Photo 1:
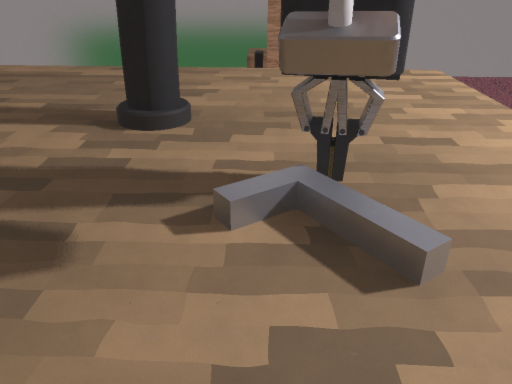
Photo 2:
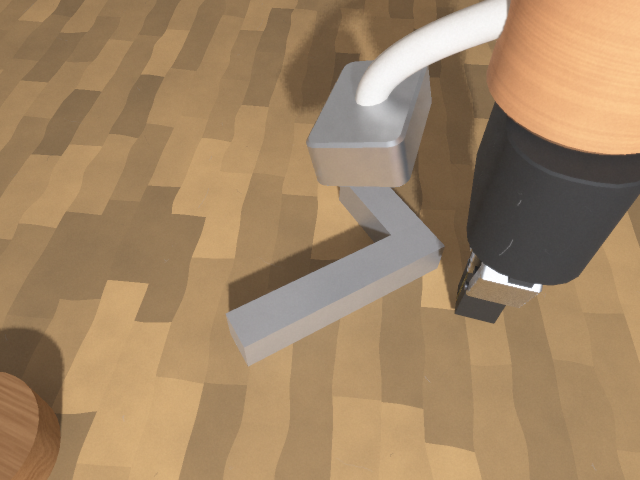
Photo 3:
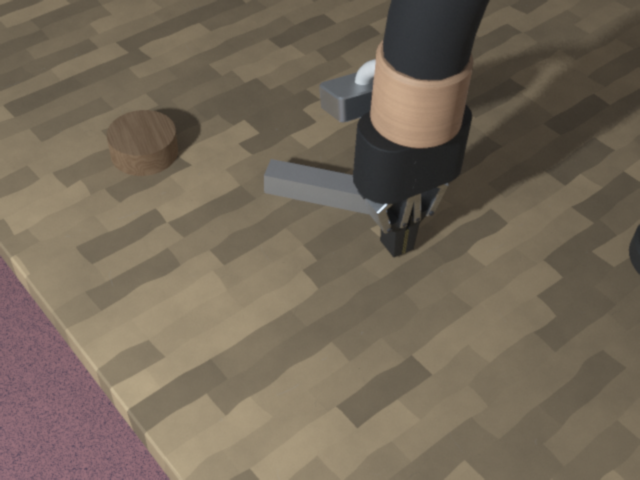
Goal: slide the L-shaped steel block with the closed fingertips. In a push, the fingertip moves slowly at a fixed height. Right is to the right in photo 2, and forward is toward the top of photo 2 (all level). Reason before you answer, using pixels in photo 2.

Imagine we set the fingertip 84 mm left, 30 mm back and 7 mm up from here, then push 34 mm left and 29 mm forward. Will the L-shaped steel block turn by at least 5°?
Center of mass: (352, 262)
Path: (339, 341) to (280, 295)
Looking along the push, its line passes 47 mm left of the center of mass.
Pushing on the left turns it clockwise.
Answer: Yes
